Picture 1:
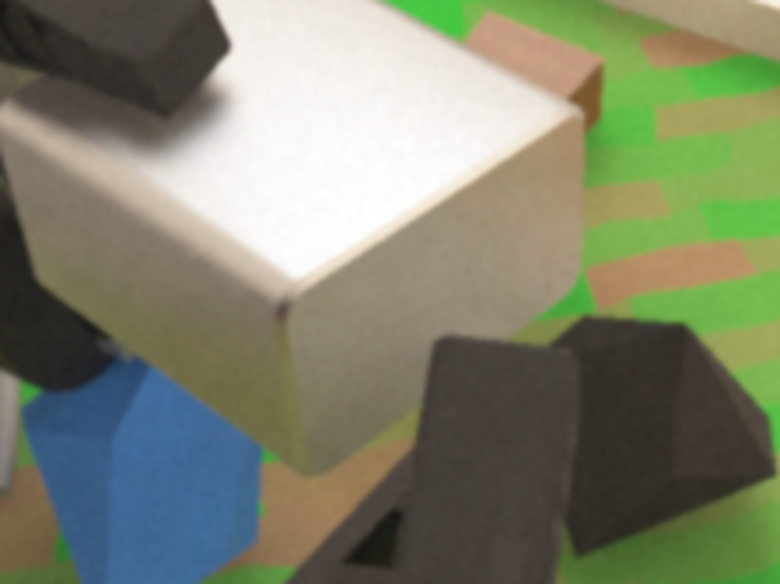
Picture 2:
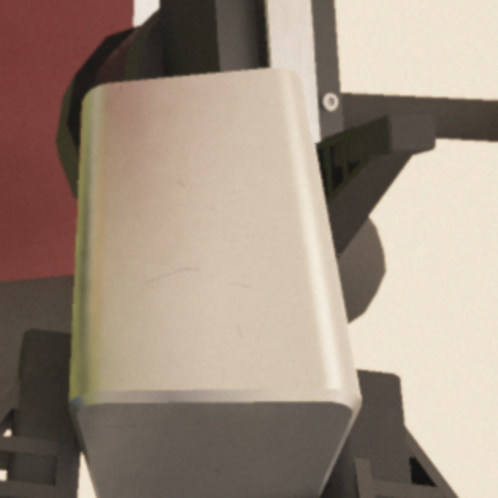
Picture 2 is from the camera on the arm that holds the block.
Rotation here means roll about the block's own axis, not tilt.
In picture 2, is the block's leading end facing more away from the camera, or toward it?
Away
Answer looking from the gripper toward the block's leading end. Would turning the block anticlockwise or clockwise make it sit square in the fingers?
Clockwise
